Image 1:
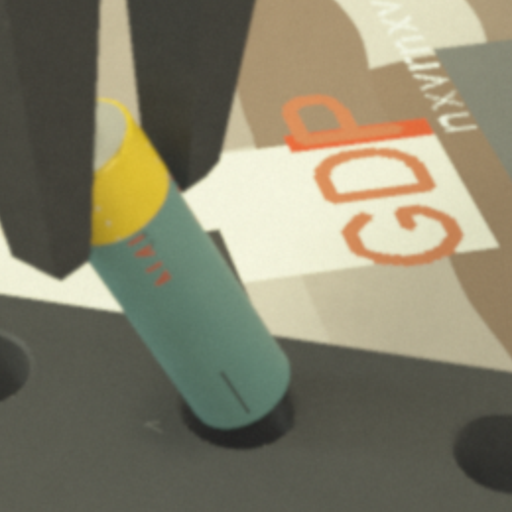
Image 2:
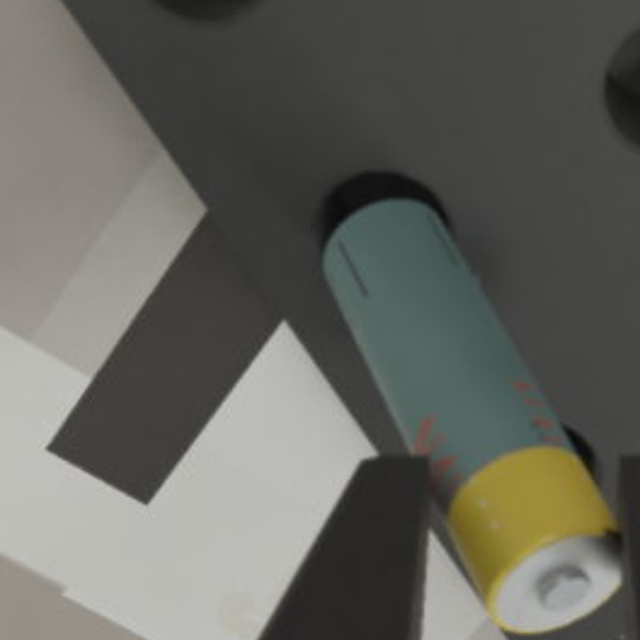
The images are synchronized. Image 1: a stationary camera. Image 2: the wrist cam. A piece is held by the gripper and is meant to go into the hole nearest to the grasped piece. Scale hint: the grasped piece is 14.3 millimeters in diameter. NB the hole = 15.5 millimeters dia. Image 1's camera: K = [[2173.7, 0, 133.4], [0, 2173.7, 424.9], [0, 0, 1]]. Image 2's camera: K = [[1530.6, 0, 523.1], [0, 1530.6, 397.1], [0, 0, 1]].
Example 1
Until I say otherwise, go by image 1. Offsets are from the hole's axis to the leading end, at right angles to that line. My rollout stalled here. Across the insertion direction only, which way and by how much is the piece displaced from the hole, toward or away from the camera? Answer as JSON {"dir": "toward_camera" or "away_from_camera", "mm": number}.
{"dir": "toward_camera", "mm": 1}
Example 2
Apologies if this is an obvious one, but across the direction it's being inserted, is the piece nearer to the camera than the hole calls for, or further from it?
nearer
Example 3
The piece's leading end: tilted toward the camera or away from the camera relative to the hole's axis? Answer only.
Away
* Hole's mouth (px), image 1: (238, 407)
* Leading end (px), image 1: (241, 385)
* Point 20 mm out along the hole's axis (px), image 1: (246, 294)
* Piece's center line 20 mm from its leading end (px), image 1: (180, 295)
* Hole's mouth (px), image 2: (383, 237)
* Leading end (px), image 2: (383, 249)
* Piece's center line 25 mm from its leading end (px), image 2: (463, 399)
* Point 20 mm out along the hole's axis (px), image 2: (367, 318)
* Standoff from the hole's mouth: 0.5 cm
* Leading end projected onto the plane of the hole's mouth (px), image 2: (387, 232)
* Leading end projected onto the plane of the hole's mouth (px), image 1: (239, 410)
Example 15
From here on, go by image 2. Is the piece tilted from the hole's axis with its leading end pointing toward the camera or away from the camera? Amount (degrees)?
Toward, 10°
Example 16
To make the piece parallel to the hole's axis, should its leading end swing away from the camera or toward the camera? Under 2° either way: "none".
Away
